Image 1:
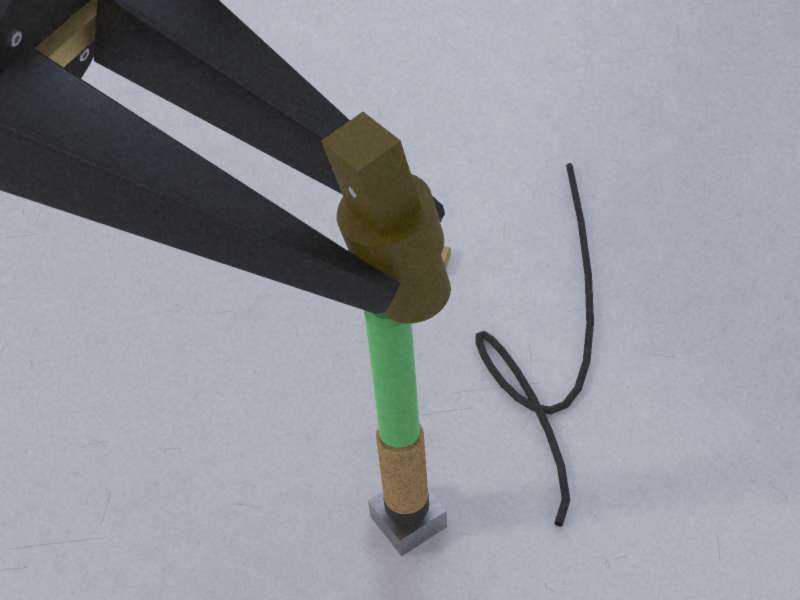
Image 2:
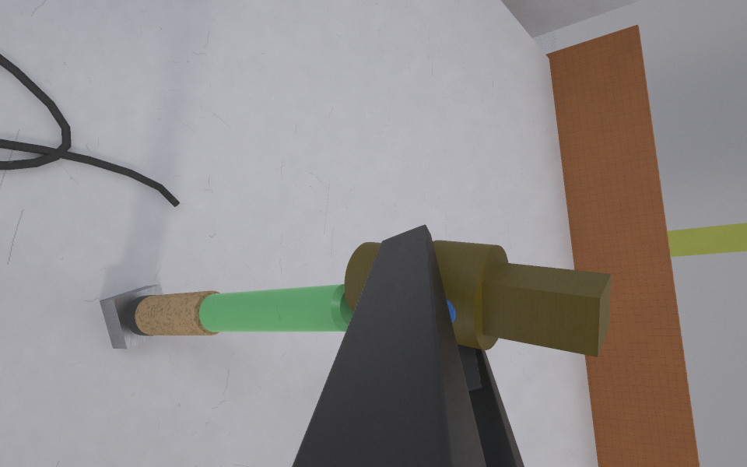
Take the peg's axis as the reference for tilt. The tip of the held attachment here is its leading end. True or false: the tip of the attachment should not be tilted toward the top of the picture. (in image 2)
True

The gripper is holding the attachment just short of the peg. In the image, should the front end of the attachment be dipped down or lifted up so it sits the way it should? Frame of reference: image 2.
down

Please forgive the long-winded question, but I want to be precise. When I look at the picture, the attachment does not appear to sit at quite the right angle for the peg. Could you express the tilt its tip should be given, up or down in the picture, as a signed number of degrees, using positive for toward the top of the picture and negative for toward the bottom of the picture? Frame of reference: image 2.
-11°

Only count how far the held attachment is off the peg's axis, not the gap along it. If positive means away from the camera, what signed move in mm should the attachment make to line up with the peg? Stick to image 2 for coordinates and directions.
-2.4 mm

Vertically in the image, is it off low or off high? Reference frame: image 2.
High

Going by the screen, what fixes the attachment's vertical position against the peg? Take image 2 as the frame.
Bring it lower

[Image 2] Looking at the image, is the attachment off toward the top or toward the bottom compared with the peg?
It's off toward the top of the image.

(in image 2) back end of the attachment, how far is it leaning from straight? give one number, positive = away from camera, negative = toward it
+2°

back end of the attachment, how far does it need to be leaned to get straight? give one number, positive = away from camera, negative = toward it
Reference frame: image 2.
-2°
